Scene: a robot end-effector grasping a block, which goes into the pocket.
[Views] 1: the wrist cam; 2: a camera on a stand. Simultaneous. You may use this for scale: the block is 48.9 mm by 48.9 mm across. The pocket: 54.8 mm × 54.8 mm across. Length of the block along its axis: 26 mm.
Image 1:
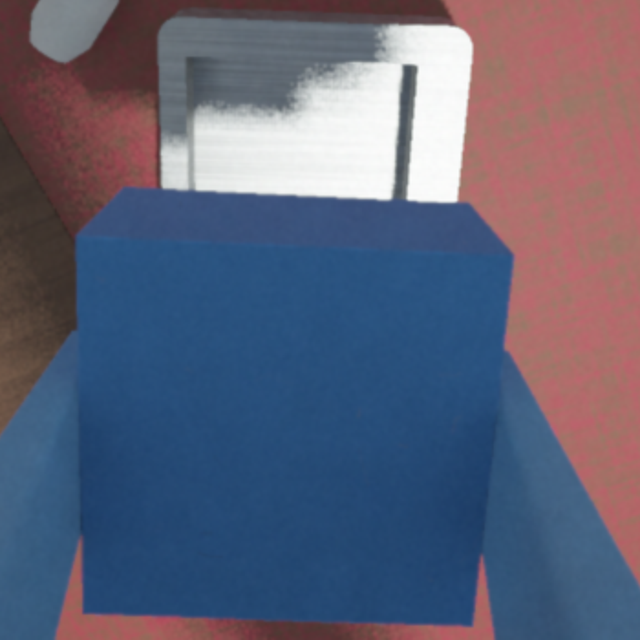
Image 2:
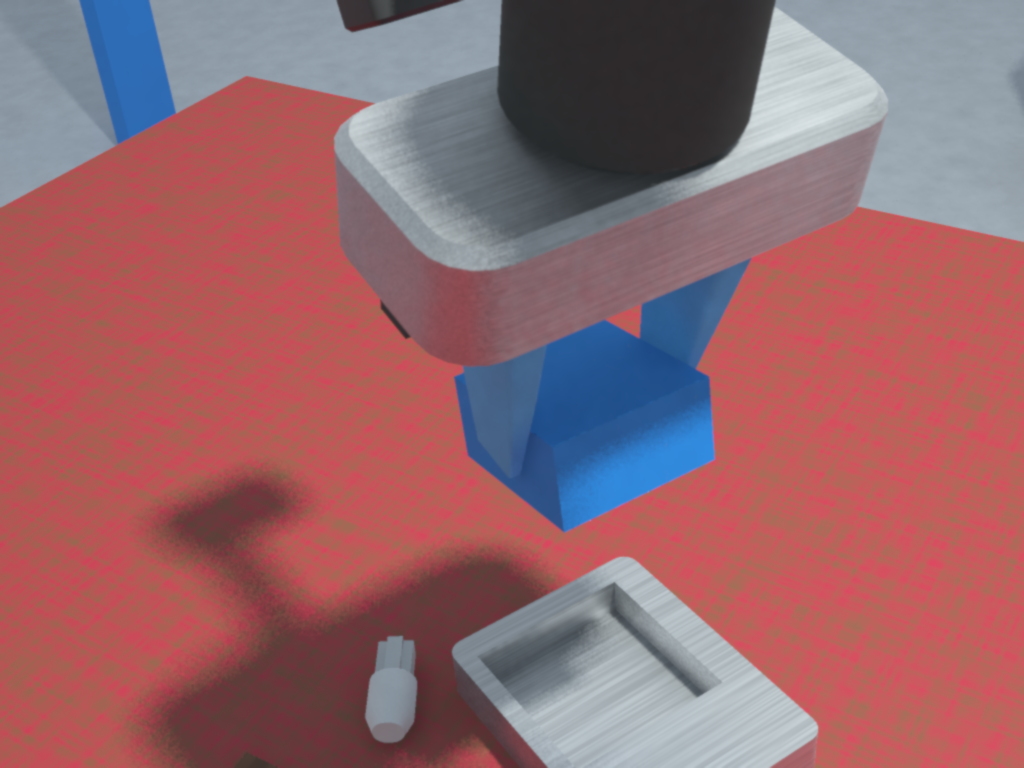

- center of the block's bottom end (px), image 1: (289, 353)
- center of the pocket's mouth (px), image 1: (298, 171)
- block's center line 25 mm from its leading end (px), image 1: (287, 440)
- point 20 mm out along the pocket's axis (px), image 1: (297, 199)
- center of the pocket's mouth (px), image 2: (597, 669)
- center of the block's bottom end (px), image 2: (588, 458)
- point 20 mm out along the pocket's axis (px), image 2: (595, 624)
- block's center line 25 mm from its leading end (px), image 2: (578, 379)
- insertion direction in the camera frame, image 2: [0.07, 0.81, 0.58]
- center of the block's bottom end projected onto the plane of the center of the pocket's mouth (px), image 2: (598, 669)
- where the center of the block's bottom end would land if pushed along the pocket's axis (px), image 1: (299, 172)

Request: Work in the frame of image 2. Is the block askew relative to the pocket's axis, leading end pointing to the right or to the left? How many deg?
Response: right, 4°

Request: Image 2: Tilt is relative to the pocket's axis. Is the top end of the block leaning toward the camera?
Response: No

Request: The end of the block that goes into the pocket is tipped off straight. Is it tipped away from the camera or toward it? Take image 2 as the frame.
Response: toward
